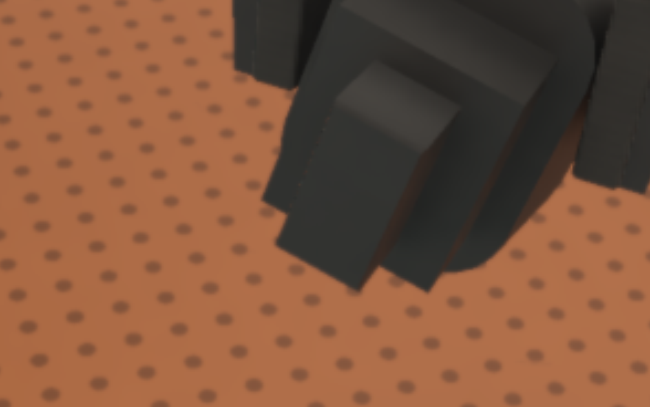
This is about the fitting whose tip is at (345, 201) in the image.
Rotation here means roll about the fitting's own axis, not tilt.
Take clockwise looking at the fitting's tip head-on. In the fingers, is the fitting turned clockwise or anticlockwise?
clockwise
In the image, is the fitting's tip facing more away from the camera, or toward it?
toward
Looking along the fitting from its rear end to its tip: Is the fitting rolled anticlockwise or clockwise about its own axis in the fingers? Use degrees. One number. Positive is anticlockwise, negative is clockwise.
13
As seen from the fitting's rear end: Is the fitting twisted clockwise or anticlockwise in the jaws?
anticlockwise
